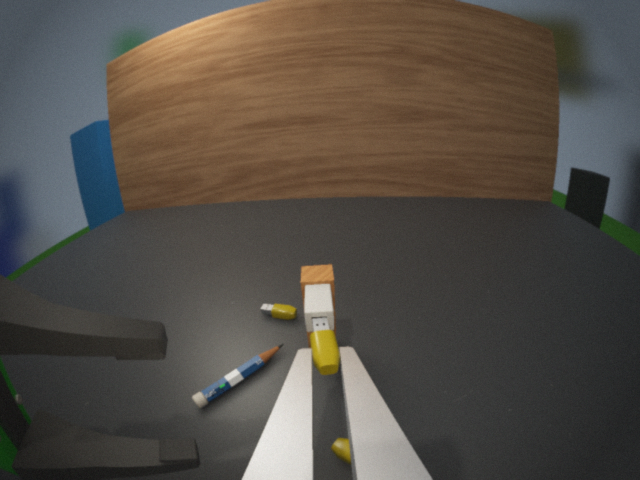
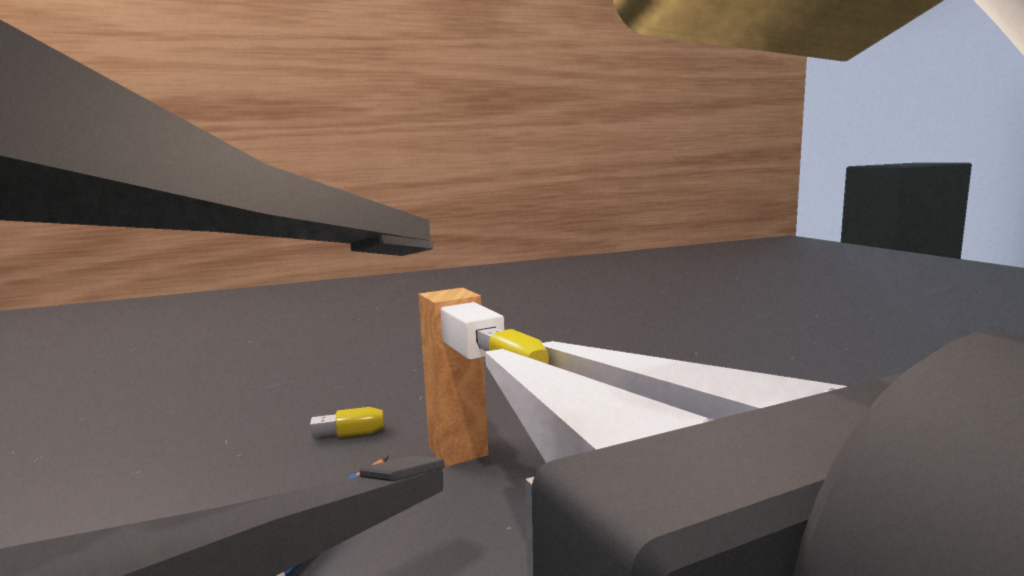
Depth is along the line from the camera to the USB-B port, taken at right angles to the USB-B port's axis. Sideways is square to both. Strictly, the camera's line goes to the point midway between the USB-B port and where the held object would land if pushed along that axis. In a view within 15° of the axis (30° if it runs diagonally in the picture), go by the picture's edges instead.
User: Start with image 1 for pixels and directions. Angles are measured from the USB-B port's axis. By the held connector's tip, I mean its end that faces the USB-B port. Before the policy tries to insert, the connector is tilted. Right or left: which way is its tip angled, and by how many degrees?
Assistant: Left, 5.6 degrees
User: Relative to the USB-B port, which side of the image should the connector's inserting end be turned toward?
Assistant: Right
